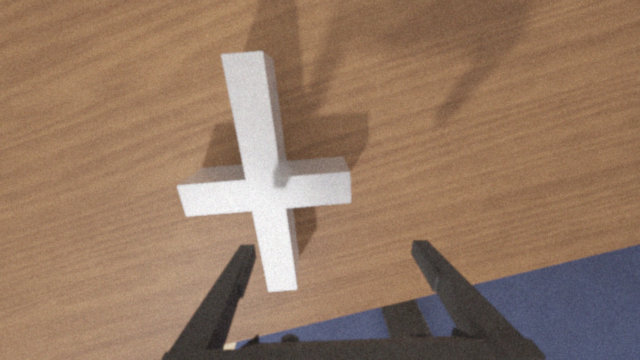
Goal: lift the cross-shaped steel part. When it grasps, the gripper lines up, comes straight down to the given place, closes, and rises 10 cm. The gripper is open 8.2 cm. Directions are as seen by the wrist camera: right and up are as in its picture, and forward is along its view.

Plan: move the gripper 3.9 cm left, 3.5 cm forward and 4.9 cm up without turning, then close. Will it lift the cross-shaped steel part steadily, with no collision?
No.
